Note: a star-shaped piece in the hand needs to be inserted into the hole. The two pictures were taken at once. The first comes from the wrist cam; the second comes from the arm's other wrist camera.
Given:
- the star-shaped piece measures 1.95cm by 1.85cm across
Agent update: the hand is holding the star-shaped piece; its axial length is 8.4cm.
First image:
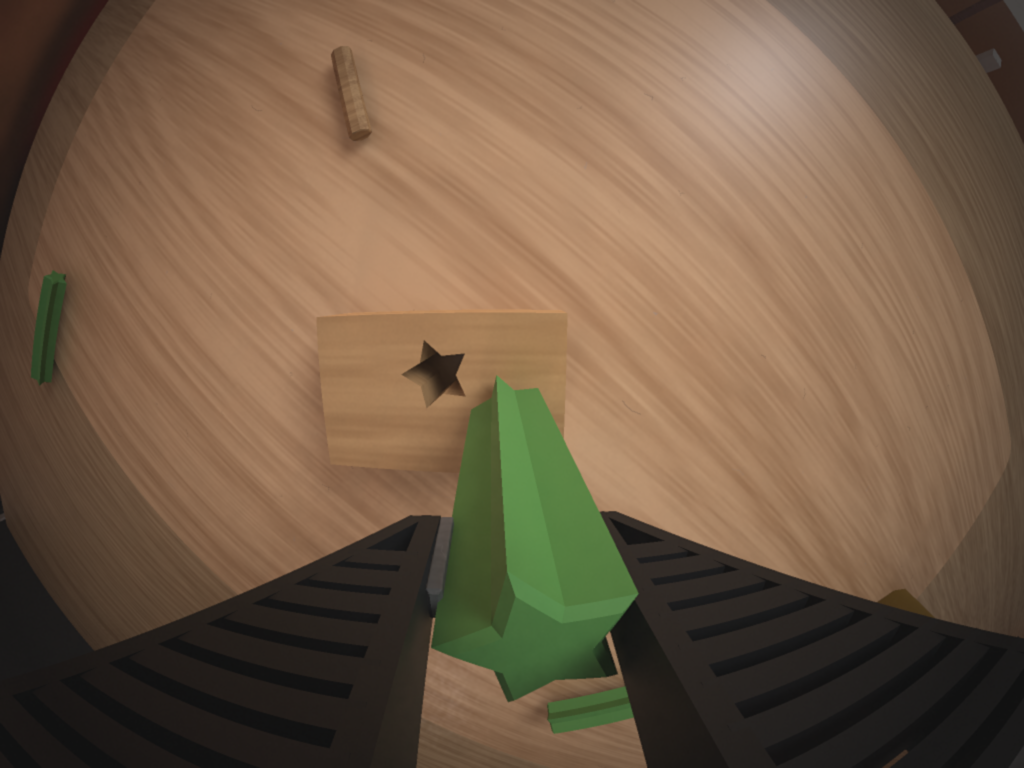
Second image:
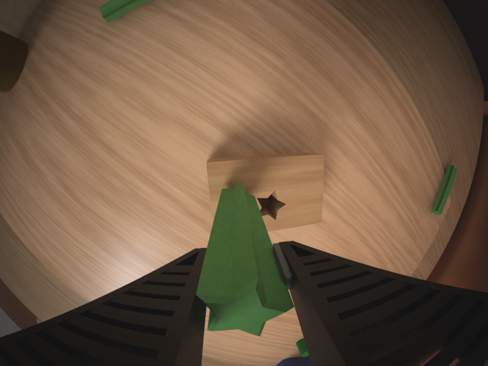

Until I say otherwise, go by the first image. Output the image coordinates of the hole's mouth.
(436, 374)

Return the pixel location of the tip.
(507, 408)

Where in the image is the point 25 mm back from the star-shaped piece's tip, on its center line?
(512, 438)

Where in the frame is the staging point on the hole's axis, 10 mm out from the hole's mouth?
(427, 382)

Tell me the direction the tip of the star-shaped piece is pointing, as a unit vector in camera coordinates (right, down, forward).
[-0.05, -0.21, 0.98]

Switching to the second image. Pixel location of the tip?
(237, 196)

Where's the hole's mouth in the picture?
(270, 206)

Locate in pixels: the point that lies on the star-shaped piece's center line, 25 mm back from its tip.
(237, 211)

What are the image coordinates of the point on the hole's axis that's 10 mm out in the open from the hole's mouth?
(275, 211)

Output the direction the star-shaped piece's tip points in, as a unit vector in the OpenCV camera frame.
[-0.05, -0.21, 0.98]

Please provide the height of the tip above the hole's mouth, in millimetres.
2.0

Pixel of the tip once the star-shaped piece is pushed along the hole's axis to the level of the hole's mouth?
(236, 195)

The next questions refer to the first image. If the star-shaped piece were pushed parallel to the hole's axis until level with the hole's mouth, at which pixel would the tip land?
(508, 406)

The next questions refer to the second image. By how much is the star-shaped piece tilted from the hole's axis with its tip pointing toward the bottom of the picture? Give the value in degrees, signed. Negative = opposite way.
-1

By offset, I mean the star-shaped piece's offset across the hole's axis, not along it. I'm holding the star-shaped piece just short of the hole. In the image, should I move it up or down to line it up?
down

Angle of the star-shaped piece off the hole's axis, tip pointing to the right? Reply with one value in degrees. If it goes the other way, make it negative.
6

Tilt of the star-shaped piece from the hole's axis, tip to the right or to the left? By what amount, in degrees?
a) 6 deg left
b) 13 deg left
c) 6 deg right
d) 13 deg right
c

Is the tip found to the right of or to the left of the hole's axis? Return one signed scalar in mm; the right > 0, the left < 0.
-21.2

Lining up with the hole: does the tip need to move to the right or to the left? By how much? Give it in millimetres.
21.2 mm right

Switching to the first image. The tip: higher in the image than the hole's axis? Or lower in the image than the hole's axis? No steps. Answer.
lower

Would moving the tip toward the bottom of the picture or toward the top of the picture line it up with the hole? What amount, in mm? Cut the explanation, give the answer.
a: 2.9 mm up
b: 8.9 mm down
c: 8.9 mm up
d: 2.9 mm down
c

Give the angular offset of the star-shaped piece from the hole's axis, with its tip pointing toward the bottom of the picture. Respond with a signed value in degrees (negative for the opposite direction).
0
